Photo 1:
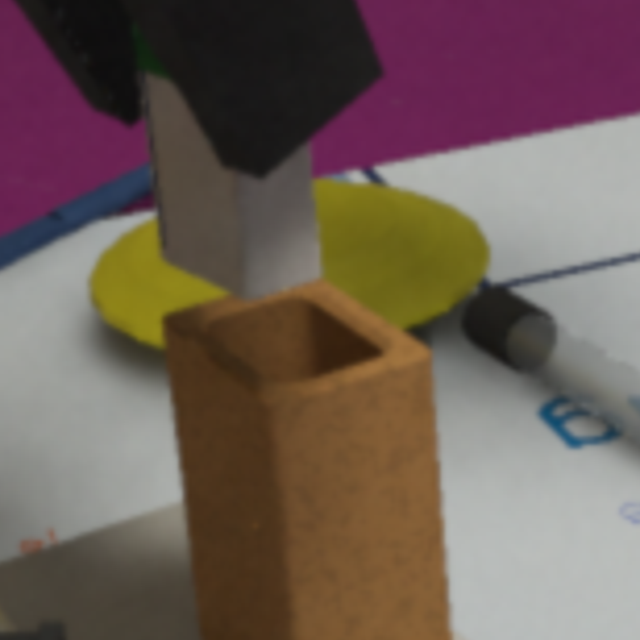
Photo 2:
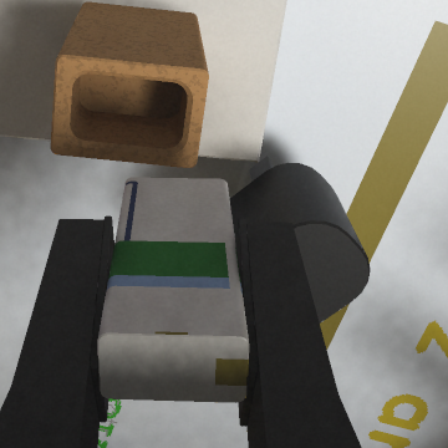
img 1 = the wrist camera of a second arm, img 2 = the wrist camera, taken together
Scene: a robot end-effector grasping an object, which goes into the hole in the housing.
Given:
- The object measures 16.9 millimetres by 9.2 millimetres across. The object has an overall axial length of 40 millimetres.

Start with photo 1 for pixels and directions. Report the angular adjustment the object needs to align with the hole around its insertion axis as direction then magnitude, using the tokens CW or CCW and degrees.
CW 6
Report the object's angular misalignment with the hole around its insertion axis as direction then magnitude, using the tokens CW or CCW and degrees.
CCW 6
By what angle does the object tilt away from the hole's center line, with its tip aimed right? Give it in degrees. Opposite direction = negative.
0
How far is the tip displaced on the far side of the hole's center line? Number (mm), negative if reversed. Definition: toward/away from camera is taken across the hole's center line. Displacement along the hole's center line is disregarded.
-13
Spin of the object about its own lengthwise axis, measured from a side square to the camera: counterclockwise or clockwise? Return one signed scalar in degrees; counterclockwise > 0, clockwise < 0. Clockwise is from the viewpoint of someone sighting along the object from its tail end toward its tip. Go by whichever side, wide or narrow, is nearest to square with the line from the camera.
31
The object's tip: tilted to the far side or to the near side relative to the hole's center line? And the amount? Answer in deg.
near side, 2°
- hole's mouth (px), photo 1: [291, 332]
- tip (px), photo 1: [240, 267]
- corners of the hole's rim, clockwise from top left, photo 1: [195, 316], [299, 285], [393, 348], [283, 384]
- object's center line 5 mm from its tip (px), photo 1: [235, 220]
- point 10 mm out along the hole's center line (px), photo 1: [283, 246]
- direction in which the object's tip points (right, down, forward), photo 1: [0.09, 0.93, 0.36]
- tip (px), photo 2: [176, 202]
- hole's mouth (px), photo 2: [128, 113]
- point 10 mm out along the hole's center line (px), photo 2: [125, 135]
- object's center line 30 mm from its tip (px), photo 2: [173, 314]
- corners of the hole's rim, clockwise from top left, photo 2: [72, 73], [189, 85], [181, 152], [68, 140]
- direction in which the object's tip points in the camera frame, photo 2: [0.05, -0.33, 0.94]
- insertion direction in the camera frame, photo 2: [0.02, -0.35, 0.94]
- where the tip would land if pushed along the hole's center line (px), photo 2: [174, 167]
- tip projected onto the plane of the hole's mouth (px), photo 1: [253, 389]
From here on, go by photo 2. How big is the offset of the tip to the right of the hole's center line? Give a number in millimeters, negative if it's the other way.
9
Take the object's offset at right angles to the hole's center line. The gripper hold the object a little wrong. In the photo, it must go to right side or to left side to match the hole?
Left side
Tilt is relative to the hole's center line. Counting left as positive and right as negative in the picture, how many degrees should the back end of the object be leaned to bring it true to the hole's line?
-2°
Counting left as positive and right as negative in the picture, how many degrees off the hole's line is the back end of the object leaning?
2°
